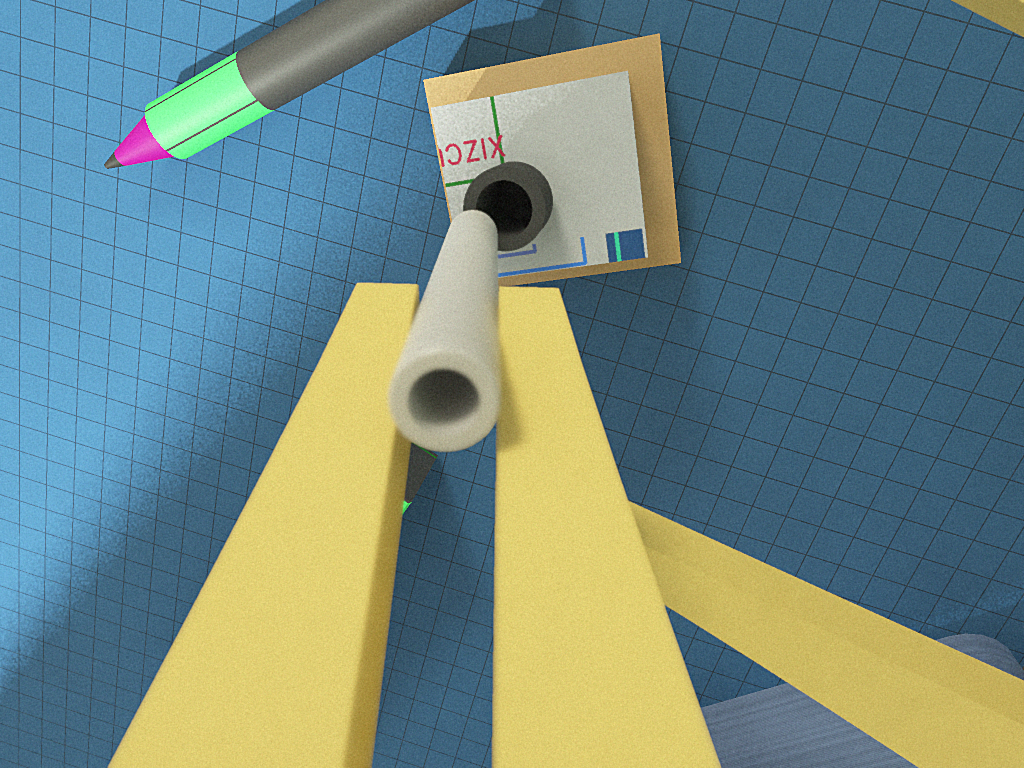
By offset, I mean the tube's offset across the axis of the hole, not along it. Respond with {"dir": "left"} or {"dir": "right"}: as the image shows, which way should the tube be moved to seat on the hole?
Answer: {"dir": "right"}

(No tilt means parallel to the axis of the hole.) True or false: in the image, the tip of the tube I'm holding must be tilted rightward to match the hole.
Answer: True

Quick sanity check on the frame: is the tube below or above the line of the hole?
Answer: Below

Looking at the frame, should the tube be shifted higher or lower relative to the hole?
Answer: Higher
